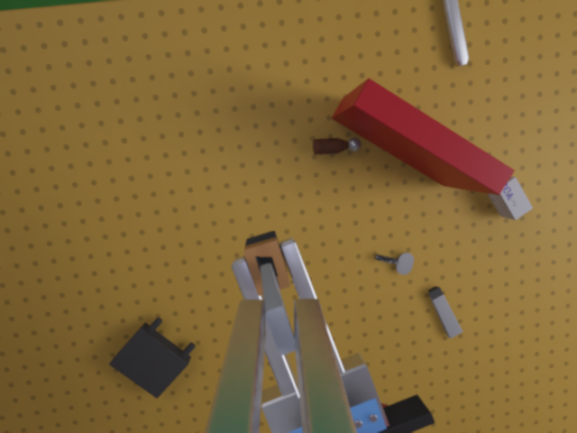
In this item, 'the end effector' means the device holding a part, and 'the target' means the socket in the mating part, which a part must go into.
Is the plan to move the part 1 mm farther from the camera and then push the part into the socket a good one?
Not yet. That move goes the wrong way. Swing the part's tail end 3° left, pivoting on its tip. Shift the part 1 mm closer to the camera. Then slide it straight in.
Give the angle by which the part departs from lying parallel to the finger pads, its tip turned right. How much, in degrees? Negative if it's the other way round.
-5
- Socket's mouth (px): (267, 268)
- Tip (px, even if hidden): (268, 273)
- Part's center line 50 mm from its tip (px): (279, 323)
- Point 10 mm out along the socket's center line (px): (267, 275)
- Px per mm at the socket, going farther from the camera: 2.1
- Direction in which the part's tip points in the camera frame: [-0.12, -0.15, 0.98]
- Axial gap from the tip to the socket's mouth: 2 mm
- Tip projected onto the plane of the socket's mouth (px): (268, 271)
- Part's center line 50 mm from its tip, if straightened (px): (272, 325)
